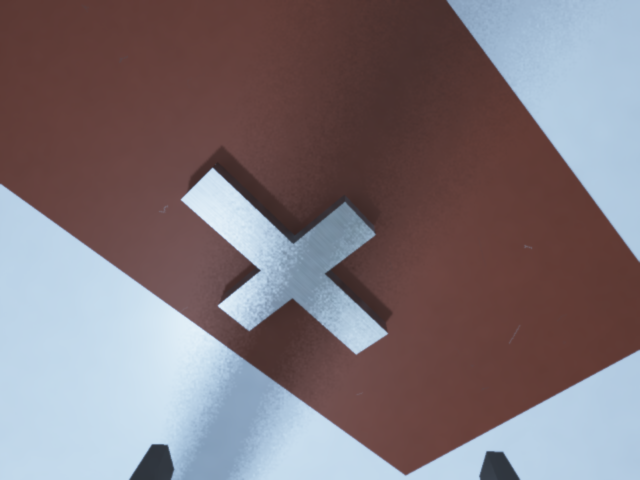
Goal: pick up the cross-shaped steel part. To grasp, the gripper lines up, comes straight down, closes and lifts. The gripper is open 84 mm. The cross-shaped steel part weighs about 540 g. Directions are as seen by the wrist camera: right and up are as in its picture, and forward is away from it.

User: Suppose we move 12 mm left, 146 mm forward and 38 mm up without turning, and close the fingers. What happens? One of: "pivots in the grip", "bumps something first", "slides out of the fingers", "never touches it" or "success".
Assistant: success
